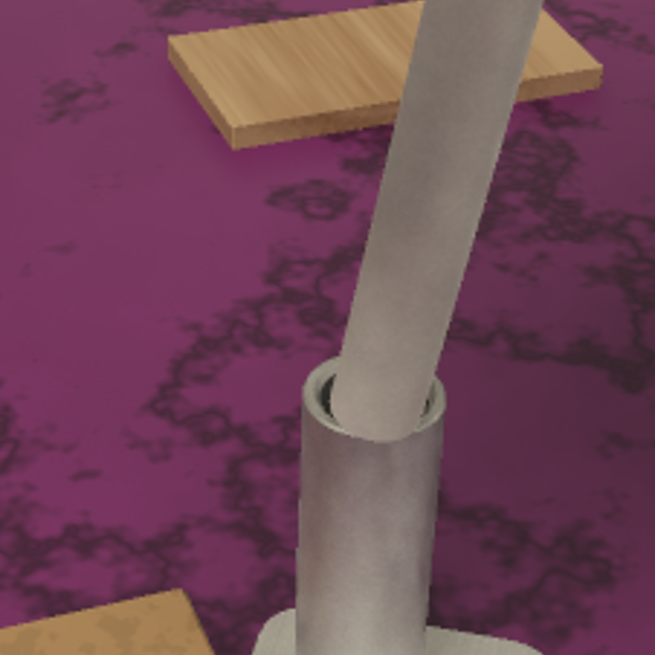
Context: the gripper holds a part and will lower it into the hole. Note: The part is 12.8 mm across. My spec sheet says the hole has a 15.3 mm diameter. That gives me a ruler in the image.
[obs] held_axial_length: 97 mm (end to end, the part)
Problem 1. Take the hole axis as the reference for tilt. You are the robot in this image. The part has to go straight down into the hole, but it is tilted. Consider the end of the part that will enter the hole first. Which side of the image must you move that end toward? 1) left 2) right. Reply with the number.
2
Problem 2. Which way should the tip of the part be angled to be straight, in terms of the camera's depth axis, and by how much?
Toward the camera, 8°
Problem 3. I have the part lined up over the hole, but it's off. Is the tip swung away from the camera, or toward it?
Away from the camera.
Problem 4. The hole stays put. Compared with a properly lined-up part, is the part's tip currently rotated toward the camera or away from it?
The tip is rotated 8° away from the camera.
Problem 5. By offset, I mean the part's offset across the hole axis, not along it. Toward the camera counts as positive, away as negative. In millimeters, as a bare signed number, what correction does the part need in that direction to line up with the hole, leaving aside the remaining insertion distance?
-5.4
